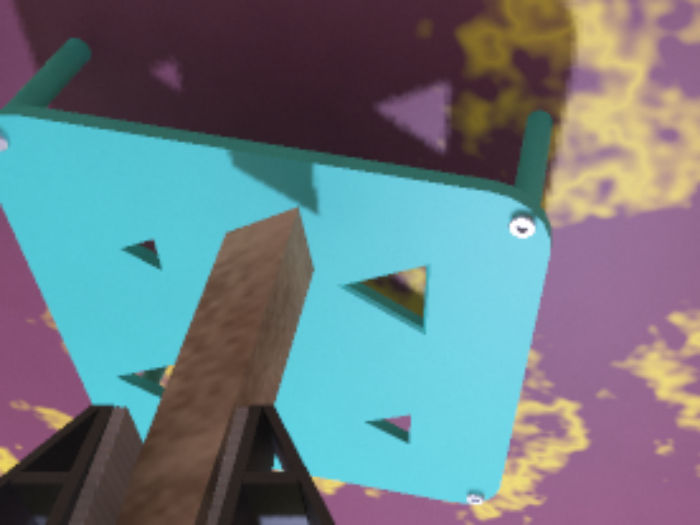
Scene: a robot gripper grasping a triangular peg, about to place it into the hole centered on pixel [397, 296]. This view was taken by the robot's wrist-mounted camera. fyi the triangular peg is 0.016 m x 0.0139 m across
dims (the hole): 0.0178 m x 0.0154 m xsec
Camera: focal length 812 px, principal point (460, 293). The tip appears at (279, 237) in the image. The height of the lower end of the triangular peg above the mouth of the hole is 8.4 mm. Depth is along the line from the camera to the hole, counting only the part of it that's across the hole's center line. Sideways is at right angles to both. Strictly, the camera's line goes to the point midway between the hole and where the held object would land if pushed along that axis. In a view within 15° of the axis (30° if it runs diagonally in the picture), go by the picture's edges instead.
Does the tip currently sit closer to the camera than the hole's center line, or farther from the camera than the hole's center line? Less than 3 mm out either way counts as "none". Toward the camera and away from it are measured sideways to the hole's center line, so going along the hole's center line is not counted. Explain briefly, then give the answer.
Tip at (279, 237), hole at (397, 296)
Gap along the axis ≈ 8.4 mm
Pushed straight in, it lands at (294, 204)
Its miss has a component of 50.0 px closer to the camera
Scale that way ≈ 3.75 px/mm
Offset = 50.0 / 3.75 = 13.3 mm
Answer: closer

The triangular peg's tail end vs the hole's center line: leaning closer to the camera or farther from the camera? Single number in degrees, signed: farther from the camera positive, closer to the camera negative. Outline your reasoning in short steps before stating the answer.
If it were straight, the triangular peg would be seen about 48° from end-on
It's seen about 53° from end-on
Its tail end leans 53 - 48 = 5° farther from the camera, so its tip points closer to the camera
Answer: 5

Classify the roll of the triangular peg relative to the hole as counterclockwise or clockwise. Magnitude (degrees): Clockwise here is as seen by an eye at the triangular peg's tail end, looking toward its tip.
4° counterclockwise

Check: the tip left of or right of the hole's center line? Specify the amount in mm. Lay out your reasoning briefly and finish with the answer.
Tip at (279, 237), hole at (397, 296)
Gap along the axis ≈ 8.4 mm
Pushed straight in, it lands at (294, 204)
Its miss has a component of 127.9 px left
Scale that way ≈ 5.56 px/mm
Offset = 127.9 / 5.56 = 23.0 mm
Answer: 23.0 mm left

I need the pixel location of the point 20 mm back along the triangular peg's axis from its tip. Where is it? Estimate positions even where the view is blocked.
(246, 336)

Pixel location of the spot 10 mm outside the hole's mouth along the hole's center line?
(385, 335)

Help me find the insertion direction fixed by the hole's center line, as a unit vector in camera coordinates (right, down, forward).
[0.16, -0.72, 0.67]

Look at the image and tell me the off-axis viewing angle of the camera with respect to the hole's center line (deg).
49

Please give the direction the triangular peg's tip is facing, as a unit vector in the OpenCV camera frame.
[0.12, -0.79, 0.60]

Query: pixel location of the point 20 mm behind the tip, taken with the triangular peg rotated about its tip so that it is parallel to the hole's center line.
(238, 326)

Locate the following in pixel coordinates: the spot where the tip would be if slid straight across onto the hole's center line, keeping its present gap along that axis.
(387, 329)
